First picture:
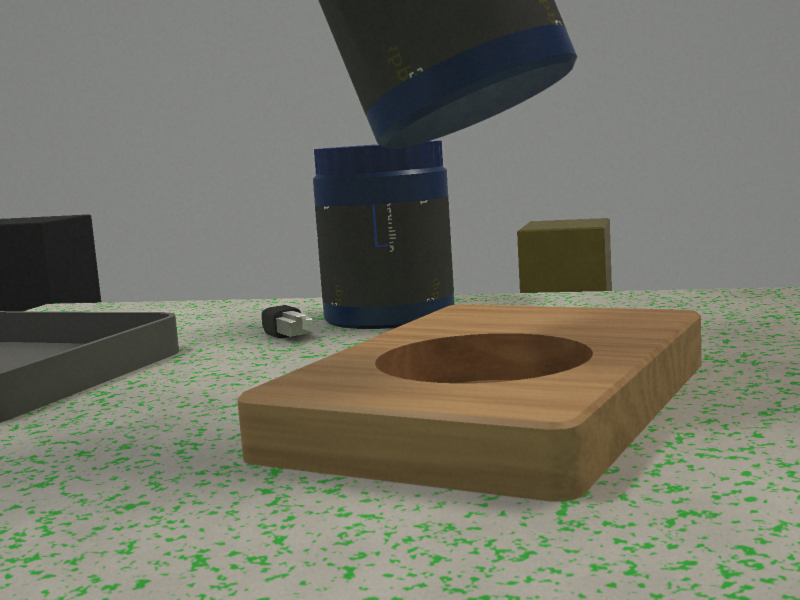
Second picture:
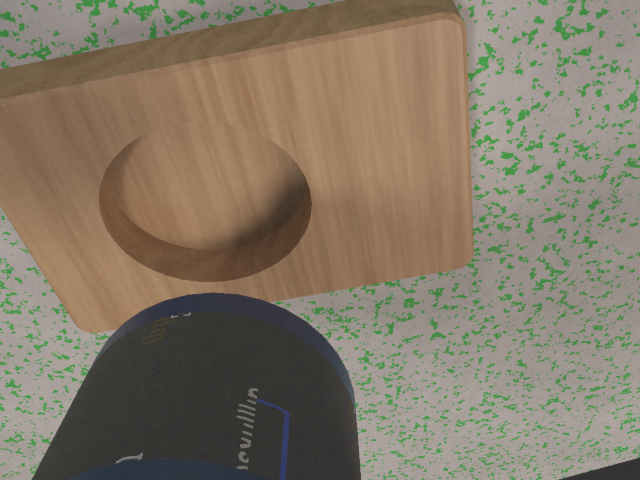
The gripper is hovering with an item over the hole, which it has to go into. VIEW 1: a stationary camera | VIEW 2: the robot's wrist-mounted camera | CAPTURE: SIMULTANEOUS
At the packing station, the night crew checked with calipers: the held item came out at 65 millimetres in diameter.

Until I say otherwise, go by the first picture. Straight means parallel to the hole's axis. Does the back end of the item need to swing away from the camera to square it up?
No
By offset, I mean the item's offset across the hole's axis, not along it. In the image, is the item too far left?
No
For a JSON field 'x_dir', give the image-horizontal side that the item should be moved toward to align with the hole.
left
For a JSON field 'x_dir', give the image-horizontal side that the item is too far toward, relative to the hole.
right
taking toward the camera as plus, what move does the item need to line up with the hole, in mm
+5.6 mm
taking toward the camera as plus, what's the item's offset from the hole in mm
-5.6 mm
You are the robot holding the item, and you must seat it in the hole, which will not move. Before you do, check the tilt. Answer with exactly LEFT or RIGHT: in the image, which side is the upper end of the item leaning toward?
LEFT
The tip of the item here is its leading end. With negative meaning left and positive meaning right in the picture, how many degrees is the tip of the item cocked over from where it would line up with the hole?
19°
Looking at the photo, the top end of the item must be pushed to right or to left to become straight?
right
